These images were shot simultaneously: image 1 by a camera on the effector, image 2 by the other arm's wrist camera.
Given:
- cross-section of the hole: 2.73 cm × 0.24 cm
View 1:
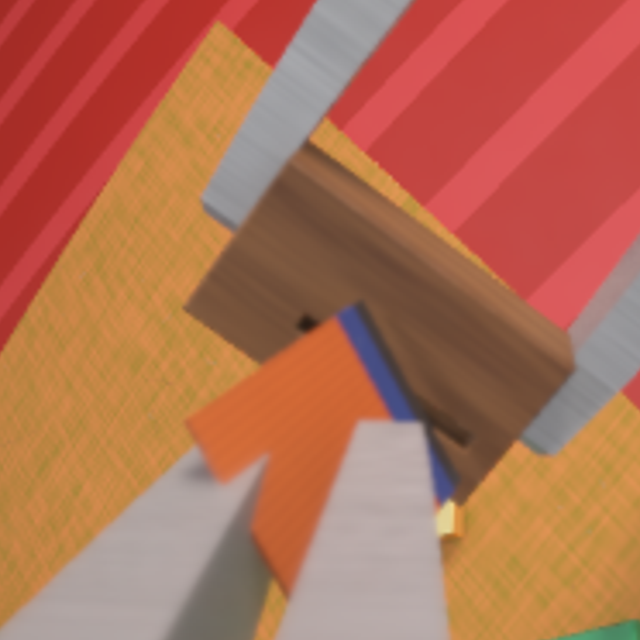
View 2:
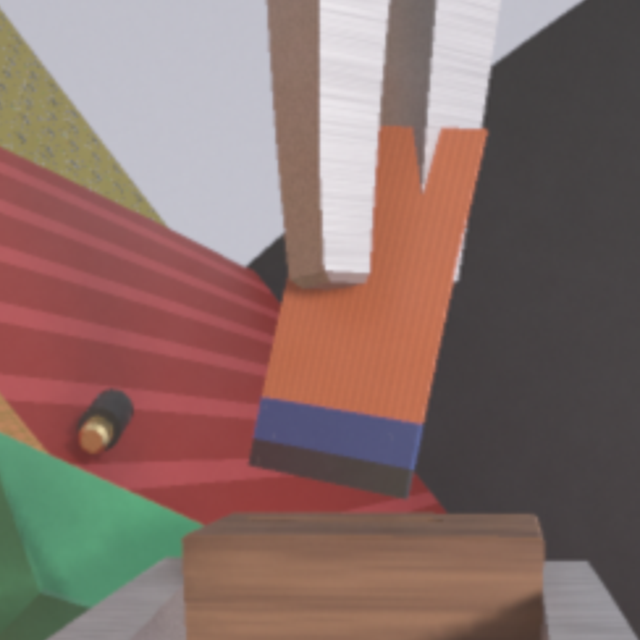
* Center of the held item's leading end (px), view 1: (409, 391)
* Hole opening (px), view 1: (386, 384)
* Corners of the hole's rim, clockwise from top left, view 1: (306, 314), (476, 438), (465, 451), (295, 329)
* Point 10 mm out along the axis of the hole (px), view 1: (379, 410)
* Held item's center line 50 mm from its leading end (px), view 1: (261, 542)
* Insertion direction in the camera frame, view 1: [0.00, -0.36, 0.93]
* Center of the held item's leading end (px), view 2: (324, 481)
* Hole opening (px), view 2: (342, 519)
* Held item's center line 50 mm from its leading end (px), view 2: (401, 132)
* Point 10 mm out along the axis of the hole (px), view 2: (342, 447)
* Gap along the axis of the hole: 5 mm
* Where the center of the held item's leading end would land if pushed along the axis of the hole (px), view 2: (324, 521)
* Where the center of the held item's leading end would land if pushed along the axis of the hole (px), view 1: (412, 378)
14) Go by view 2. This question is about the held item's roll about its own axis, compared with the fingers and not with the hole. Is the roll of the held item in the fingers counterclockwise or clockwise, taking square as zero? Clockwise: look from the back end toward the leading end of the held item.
Counterclockwise
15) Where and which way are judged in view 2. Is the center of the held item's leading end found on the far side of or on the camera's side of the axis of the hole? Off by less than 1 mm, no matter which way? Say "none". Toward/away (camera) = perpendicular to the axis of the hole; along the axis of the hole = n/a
Camera's side
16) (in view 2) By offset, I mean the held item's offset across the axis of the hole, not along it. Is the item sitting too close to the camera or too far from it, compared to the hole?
Too close
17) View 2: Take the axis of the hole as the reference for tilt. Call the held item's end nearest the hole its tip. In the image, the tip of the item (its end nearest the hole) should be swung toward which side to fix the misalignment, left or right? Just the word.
right
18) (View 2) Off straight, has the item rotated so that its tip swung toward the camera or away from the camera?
Toward the camera
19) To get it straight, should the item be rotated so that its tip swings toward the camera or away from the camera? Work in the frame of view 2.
Away from the camera
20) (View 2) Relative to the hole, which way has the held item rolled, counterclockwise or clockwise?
Clockwise
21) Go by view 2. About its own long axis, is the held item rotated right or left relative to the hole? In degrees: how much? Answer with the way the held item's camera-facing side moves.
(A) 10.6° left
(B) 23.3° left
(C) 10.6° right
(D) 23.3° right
B
